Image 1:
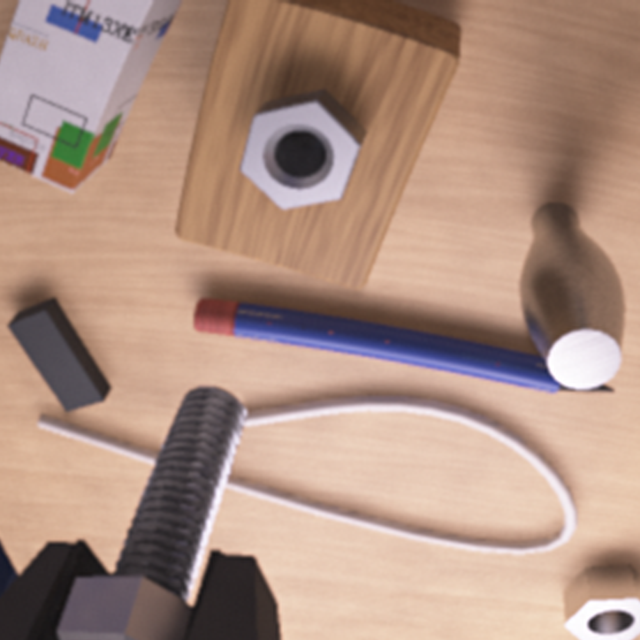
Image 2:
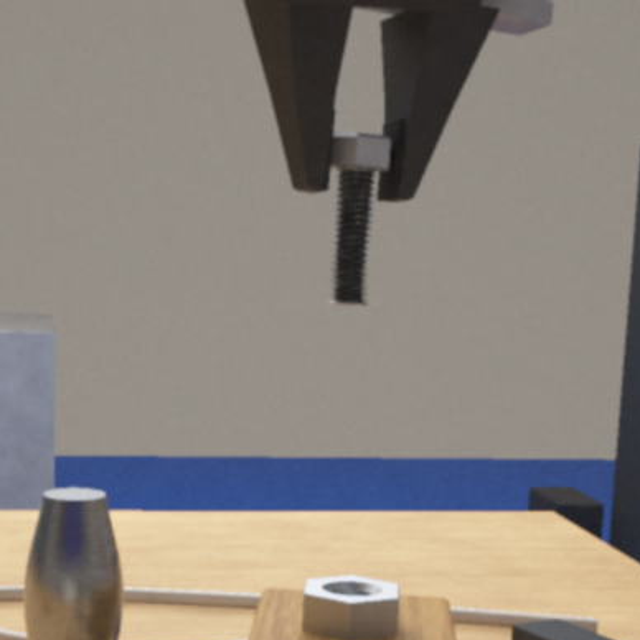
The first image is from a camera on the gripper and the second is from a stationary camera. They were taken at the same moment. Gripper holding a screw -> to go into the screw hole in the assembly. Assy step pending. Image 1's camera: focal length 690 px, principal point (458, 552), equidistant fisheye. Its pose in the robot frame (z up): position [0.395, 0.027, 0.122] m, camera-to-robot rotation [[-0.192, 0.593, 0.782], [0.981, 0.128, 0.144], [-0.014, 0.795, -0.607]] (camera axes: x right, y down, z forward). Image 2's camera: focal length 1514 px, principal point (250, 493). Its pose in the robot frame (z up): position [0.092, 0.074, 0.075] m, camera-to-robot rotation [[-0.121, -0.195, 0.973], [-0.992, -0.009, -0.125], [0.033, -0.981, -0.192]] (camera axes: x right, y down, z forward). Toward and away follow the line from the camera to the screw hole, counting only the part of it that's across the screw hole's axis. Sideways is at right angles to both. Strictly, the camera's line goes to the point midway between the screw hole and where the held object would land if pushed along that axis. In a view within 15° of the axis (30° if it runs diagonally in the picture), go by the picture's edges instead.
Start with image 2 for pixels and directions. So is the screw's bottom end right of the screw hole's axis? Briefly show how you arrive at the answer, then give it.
Leading end at (347, 304), screw hole at (351, 588)
Gap along the axis ≈ 69.4 mm
Pushed straight in, it lands at (335, 577)
Its miss has a component of 16.7 px left
Scale that way ≈ 3.98 px/mm
Offset = 16.7 / 3.98 = 4.2 mm
Answer: No

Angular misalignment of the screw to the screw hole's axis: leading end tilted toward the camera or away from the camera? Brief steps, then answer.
If it were straight, the screw would be seen about 86° from end-on
It's seen about 89° from end-on
Its back end leans 89 - 86 = 3° away from the camera, so its leading end points toward the camera
Answer: Toward

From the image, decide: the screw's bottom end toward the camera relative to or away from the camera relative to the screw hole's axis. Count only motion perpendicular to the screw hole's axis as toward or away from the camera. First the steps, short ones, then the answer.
Image 2: leading end at (347, 304), screw hole at (351, 588)
Image 1: leading end at (214, 408), screw hole at (298, 157)
Let g be the gap along the axis, d the offset away from image 2's camera, and s the offset to the right in image 2
s ≈ -4.2 mm
In image 2 it looks 69.8 mm out along the axis: 0.97 g + 0.25 d = 69.8
In image 1 it looks 35.9 mm out along the axis: 0.4 g + 0.89 d + 0.21 s = 35.9
Solving: g = 69.3 mm, d = 10.2 mm
Answer: Away
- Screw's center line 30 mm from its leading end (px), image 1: (149, 590)
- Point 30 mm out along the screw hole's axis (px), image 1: (263, 215)
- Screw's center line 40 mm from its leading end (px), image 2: (358, 139)
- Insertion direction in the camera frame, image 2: [-0.03, 0.98, 0.19]
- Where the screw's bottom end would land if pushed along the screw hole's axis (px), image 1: (304, 203)

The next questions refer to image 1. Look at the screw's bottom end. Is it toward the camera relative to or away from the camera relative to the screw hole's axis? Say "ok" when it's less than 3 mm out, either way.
Away

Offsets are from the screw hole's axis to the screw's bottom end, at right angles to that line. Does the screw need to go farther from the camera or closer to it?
Closer to the camera, by 9.5 mm.
